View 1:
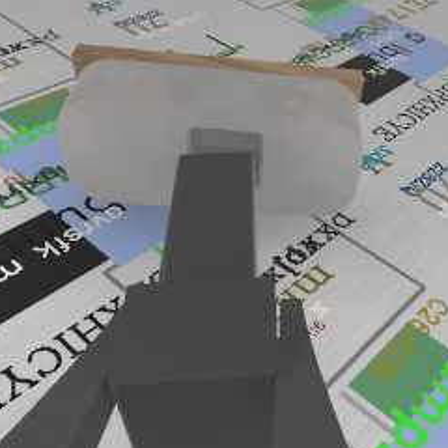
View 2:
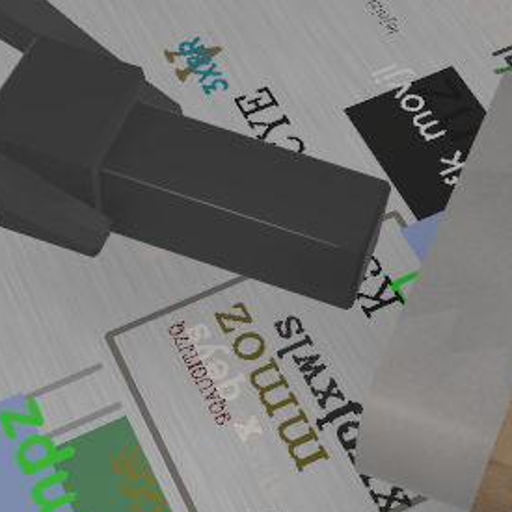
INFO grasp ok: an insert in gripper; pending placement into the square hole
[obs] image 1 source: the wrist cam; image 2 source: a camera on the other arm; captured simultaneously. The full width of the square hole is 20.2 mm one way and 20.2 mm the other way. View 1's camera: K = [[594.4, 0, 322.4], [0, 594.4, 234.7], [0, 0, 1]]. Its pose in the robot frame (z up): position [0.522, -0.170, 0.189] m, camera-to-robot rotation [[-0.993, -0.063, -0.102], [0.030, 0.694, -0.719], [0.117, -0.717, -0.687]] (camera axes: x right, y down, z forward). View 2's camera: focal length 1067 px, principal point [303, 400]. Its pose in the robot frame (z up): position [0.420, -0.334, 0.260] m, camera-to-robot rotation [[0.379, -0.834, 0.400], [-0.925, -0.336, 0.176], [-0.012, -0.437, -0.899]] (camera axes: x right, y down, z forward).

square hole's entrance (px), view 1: [225, 160]
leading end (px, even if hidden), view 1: [218, 182]
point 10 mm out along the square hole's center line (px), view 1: [222, 182]
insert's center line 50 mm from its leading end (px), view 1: [210, 314]
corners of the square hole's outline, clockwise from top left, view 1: [189, 129], [261, 134], [258, 189], [191, 184]
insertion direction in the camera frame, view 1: [-0.03, -0.69, 0.72]
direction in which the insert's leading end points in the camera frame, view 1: [-0.10, -0.63, 0.77]
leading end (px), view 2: [371, 248]
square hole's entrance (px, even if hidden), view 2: [429, 276]
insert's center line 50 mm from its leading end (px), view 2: [135, 170]
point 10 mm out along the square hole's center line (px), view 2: [381, 260]
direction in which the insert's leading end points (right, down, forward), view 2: [0.94, 0.32, -0.07]
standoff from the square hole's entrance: 12 mm
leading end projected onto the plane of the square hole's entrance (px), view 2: [431, 267]
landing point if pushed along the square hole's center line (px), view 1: [223, 155]
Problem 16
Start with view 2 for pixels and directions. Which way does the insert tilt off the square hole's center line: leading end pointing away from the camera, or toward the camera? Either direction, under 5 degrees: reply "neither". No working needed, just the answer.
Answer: away
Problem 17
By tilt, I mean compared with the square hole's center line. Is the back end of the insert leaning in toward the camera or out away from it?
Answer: toward
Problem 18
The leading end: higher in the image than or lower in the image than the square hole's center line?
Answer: higher
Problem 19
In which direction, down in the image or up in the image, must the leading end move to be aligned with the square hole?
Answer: down
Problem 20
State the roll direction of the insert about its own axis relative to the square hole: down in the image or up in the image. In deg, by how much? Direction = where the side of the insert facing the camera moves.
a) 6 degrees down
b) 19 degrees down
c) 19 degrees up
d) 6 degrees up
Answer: d
